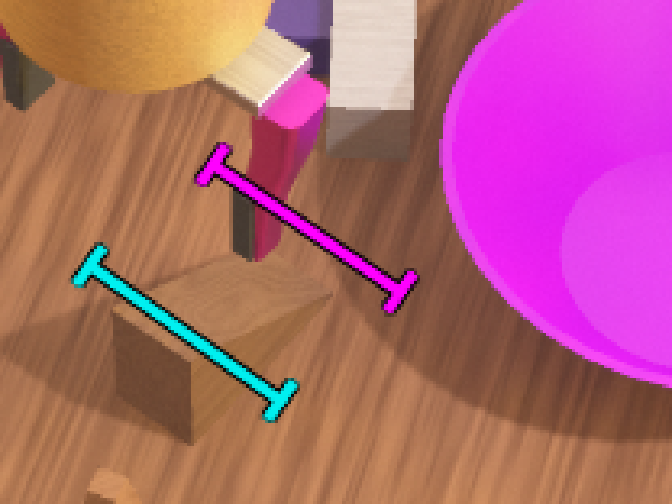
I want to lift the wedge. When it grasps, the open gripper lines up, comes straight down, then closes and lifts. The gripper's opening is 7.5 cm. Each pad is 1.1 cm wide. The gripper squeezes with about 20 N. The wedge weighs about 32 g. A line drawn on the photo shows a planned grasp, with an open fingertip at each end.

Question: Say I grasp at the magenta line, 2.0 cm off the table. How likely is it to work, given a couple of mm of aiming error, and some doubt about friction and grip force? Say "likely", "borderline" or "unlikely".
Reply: unlikely
